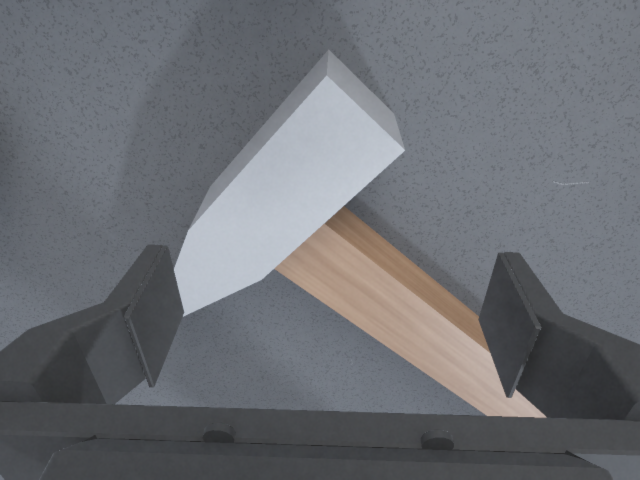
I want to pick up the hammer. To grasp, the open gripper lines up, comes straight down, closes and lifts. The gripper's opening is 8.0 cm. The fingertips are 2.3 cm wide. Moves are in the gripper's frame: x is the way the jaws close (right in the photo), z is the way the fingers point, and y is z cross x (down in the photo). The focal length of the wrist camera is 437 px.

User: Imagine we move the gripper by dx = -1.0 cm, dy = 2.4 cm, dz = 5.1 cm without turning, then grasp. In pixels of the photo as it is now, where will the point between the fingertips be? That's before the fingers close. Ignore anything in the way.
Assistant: (304, 242)

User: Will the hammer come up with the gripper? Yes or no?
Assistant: No
